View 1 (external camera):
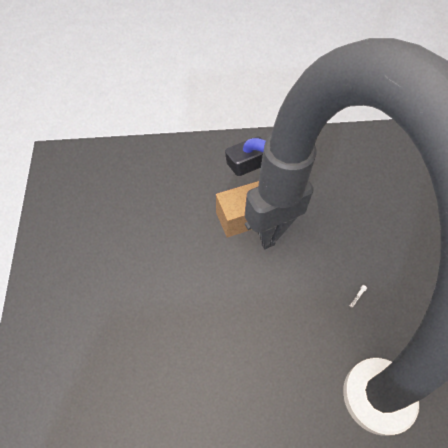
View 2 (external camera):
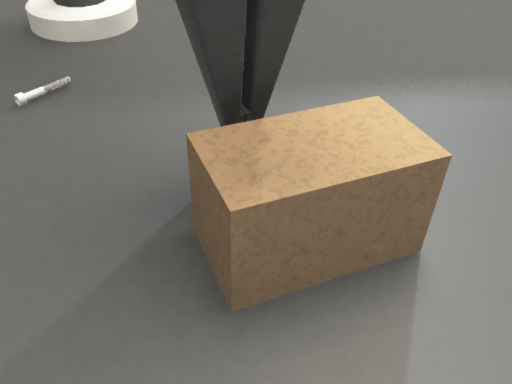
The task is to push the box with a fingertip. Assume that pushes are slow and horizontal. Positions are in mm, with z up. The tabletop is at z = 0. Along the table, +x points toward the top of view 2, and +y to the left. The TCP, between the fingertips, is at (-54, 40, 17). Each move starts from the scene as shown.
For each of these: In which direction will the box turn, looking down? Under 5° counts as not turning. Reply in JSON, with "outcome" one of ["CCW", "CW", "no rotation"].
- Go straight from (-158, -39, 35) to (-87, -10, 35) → {"outcome": "CCW"}
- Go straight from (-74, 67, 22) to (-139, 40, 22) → {"outcome": "CCW"}
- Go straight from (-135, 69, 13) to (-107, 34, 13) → {"outcome": "CW"}
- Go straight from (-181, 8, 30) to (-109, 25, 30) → {"outcome": "CW"}
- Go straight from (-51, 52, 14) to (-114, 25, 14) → {"outcome": "CCW"}
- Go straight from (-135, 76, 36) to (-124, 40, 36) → {"outcome": "no rotation"}
